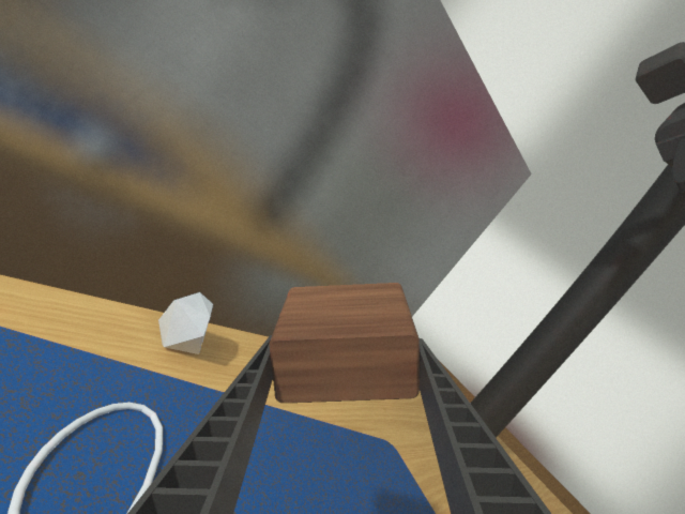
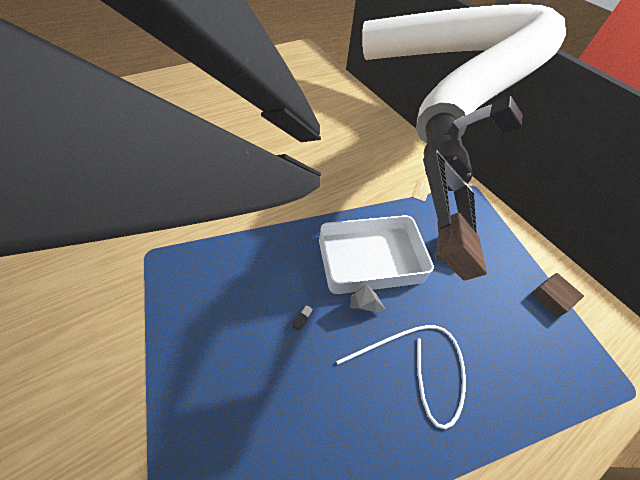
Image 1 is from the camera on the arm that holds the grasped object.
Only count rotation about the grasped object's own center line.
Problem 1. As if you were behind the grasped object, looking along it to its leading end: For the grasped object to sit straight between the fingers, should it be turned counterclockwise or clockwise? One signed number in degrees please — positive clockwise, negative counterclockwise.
4
